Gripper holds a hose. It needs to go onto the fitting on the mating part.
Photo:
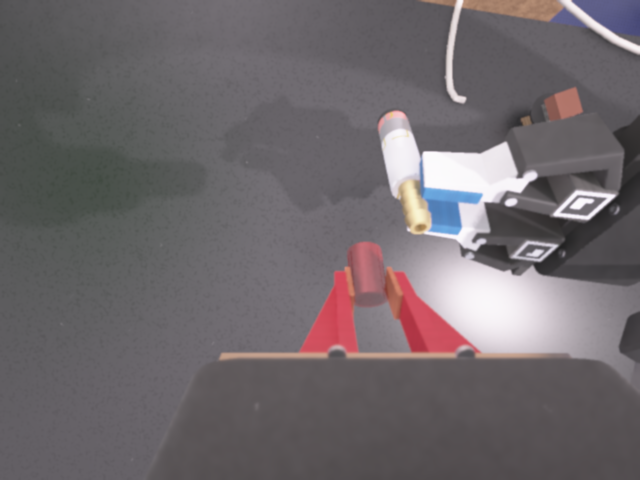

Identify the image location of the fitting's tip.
x=420, y=227
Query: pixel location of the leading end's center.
x=364, y=251
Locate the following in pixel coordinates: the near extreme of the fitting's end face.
x=419, y=221
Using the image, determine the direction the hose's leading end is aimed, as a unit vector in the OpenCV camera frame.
[0.00, -0.81, 0.59]
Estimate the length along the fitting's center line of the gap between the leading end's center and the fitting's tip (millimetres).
9.5 mm
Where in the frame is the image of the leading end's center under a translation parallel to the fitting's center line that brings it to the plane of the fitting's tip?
x=362, y=235
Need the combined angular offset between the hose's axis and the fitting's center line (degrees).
0°
